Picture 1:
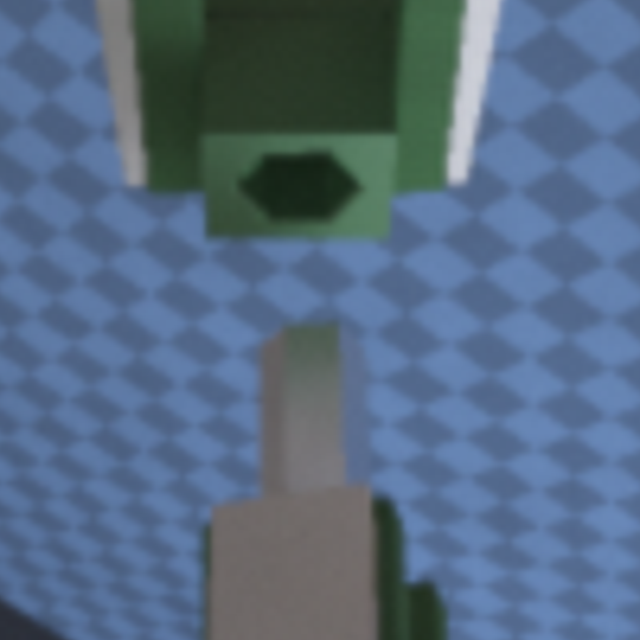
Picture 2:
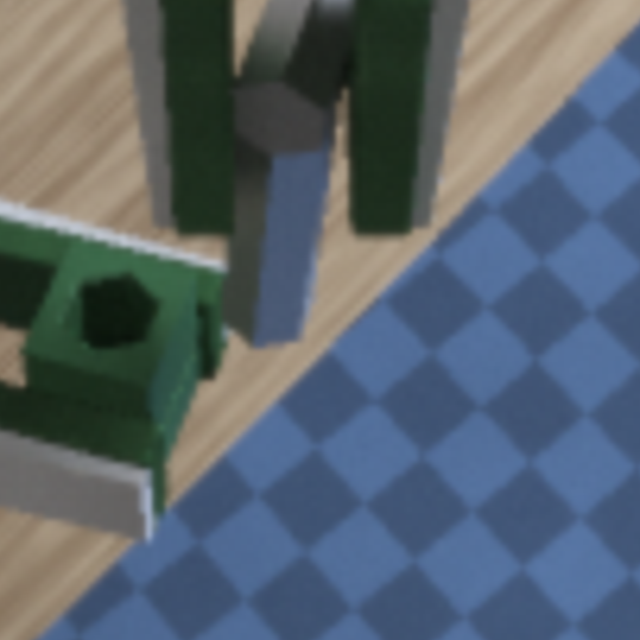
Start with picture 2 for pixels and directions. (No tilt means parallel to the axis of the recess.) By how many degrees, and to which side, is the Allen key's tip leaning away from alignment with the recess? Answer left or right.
2 degrees, left
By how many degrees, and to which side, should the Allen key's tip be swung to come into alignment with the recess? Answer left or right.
2 degrees, right
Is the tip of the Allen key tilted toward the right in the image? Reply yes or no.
no
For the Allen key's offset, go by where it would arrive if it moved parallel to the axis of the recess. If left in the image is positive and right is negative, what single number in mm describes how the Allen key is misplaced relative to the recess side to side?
-16.6 mm
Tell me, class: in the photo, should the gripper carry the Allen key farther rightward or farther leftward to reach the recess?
It should carry it farther leftward.
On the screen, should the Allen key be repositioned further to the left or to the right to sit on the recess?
It should be repositioned further to the left.
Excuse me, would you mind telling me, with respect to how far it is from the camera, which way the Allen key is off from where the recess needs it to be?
Too near the camera
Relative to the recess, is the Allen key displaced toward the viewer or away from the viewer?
Toward the viewer
